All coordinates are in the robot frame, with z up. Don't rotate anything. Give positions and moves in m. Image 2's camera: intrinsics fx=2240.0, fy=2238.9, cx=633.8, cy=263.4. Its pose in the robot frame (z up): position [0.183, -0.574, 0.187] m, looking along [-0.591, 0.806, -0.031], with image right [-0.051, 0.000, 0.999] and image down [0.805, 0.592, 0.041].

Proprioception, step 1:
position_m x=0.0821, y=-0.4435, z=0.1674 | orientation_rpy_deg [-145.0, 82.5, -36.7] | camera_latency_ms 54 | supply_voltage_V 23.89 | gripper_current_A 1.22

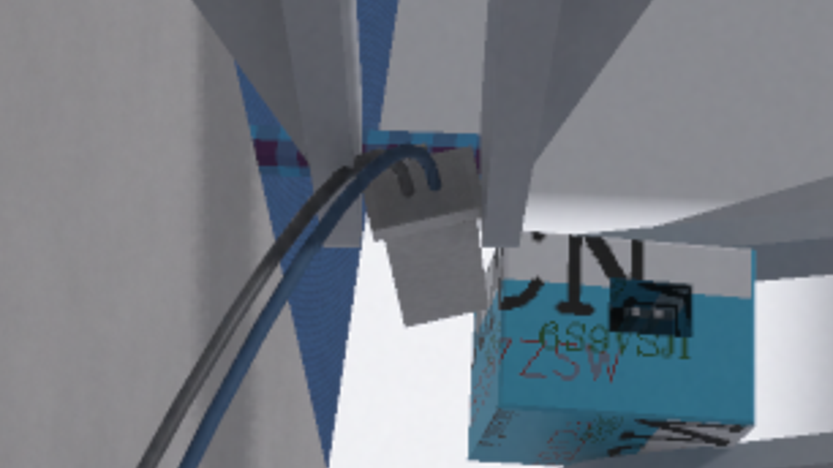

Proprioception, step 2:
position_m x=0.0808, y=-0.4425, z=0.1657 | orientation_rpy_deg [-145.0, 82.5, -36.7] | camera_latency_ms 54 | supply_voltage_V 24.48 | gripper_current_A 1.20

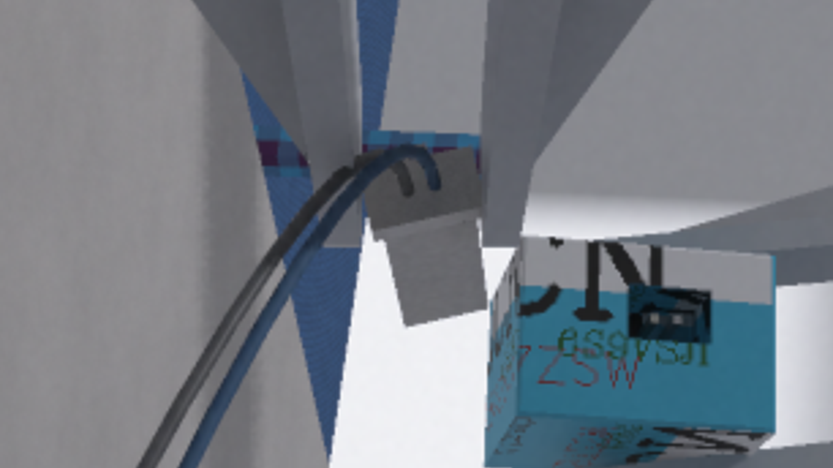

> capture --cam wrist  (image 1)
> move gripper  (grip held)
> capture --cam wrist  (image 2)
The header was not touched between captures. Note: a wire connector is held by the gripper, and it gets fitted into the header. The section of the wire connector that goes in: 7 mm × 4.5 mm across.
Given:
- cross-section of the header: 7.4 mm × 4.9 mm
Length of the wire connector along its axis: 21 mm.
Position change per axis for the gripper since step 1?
x=-0.0013, y=0.0010, z=-0.0017
